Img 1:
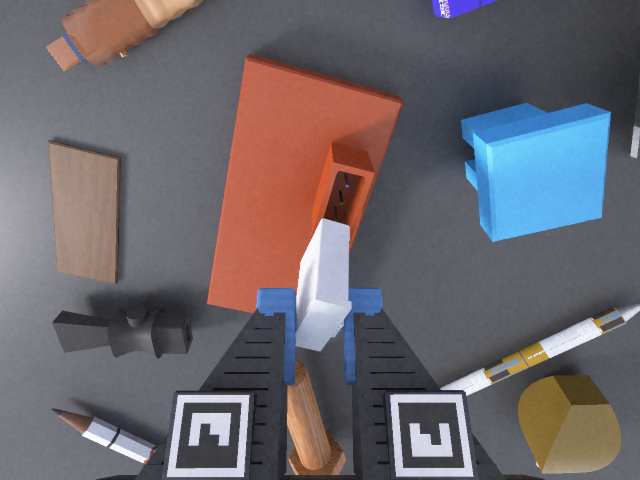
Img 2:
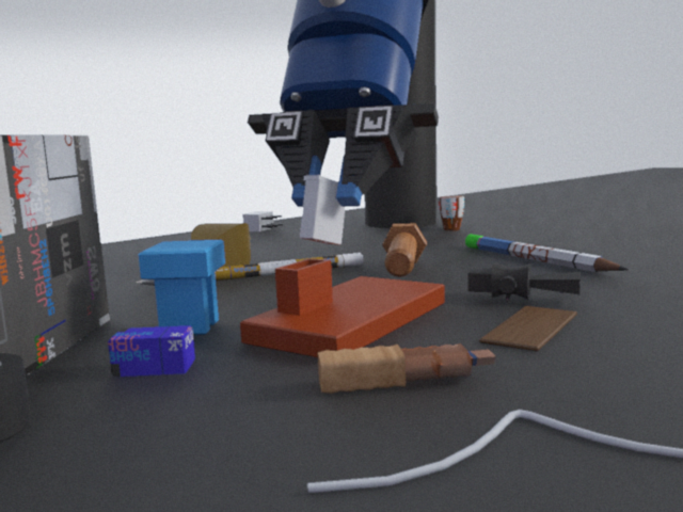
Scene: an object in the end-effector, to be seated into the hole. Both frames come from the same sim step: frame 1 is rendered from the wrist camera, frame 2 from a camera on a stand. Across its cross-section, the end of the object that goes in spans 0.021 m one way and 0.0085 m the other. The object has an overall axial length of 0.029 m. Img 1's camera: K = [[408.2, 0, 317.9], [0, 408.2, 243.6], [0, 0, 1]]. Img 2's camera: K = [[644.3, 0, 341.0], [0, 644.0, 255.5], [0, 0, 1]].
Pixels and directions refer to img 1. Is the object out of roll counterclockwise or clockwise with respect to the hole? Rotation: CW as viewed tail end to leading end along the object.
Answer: Clockwise
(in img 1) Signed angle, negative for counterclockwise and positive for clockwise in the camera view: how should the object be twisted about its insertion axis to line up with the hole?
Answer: -5°
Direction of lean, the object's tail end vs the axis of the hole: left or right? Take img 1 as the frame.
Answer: Left
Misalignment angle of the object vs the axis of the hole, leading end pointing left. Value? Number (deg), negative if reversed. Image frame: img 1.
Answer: -5
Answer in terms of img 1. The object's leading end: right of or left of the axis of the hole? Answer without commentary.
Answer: Left
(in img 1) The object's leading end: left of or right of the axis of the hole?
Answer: Left
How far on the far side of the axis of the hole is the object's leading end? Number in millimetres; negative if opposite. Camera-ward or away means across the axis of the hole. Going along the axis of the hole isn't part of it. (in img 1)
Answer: +8.2
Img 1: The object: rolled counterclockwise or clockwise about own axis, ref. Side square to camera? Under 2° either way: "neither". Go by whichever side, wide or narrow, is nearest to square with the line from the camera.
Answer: Clockwise
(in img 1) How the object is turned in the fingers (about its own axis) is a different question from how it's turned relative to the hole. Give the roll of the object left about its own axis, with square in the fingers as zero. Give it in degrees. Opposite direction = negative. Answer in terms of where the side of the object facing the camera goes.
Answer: -19
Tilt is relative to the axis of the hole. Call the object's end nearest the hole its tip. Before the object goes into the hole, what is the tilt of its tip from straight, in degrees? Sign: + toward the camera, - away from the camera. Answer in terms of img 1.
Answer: +16°
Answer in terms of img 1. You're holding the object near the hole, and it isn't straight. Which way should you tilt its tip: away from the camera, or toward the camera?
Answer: away
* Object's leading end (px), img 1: [323, 244]
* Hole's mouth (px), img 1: [341, 205]
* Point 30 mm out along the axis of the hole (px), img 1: [347, 257]
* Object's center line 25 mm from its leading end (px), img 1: [318, 315]
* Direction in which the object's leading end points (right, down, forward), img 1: [0.06, -0.73, 0.68]
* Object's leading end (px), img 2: [320, 241]
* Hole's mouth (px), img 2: [303, 264]
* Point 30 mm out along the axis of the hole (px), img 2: [299, 198]
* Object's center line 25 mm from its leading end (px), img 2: [326, 188]
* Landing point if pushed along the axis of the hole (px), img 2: [321, 260]
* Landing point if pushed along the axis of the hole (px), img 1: [323, 230]
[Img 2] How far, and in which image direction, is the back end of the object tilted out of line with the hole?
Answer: 9° to the right
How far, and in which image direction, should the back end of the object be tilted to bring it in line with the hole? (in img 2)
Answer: 9° to the left
